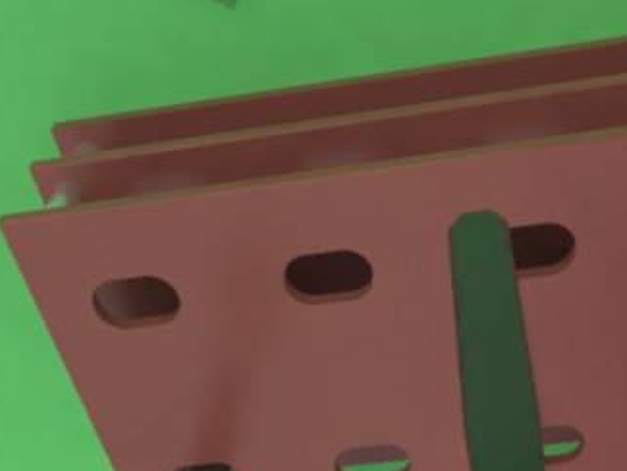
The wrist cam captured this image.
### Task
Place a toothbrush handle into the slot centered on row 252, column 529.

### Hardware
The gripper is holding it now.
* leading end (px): [476, 216]
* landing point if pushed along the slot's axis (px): [474, 174]
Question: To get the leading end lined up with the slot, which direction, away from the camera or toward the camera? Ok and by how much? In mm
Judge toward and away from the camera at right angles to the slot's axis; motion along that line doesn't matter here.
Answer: 13.9 mm away
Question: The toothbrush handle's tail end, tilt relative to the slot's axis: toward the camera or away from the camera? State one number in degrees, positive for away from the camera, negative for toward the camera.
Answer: -1
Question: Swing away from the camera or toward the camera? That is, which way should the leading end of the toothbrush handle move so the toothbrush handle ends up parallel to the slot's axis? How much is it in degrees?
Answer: 1 degree toward
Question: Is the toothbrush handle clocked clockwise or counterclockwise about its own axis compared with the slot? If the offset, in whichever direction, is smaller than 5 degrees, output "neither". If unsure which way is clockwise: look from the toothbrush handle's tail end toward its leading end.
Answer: neither
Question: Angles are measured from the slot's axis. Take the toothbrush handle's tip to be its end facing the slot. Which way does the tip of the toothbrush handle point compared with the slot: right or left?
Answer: Left
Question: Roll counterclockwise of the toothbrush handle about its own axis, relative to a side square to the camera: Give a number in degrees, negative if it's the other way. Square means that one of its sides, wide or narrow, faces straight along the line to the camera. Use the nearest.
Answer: 0
